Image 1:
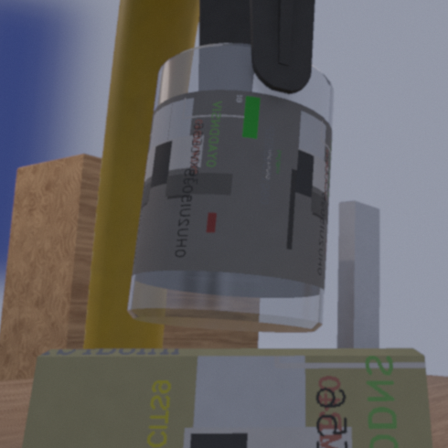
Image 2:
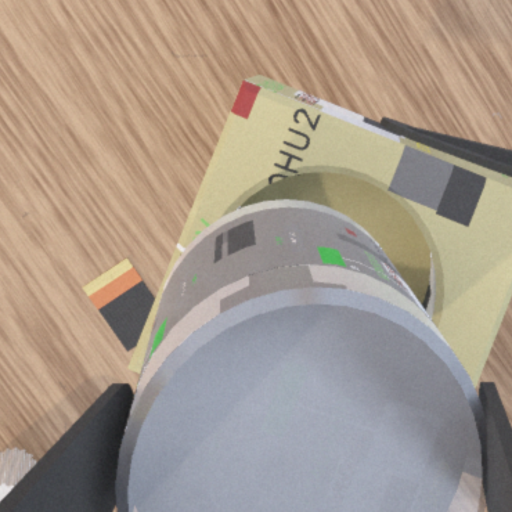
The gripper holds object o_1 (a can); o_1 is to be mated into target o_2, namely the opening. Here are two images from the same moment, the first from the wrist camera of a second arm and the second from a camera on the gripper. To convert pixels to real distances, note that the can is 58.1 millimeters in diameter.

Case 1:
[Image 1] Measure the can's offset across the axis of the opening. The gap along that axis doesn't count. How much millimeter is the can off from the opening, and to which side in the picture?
4.9 mm to the left

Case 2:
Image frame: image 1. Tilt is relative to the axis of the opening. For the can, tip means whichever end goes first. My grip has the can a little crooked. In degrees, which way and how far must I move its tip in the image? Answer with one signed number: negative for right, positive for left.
-3°

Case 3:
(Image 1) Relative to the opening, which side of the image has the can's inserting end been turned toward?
Left

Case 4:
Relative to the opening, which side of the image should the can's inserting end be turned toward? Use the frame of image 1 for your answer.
Right

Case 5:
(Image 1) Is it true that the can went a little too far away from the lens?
Yes

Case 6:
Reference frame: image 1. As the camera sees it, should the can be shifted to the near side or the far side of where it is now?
the near side

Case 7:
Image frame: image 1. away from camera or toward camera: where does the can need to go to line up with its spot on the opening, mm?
toward camera, 7.0 mm

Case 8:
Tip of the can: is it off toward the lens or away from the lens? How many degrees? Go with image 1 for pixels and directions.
Away from the lens, 9°

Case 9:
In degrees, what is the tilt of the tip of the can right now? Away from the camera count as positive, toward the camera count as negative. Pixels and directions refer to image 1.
+9°
